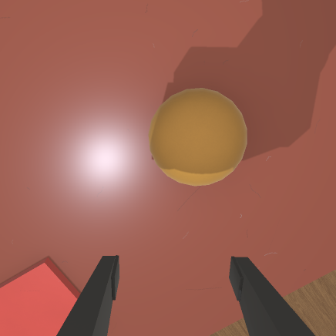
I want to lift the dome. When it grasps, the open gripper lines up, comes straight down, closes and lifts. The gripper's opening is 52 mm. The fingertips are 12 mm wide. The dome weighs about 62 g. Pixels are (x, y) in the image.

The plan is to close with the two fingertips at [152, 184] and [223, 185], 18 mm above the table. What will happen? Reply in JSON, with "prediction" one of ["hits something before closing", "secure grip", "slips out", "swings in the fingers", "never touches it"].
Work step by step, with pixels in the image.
Way in: clear.
The fingers overlap it by 8 mm from their tips.
They meet a corner or a slope.
That's too steep for friction to hold.
Answer: {"prediction": "slips out"}
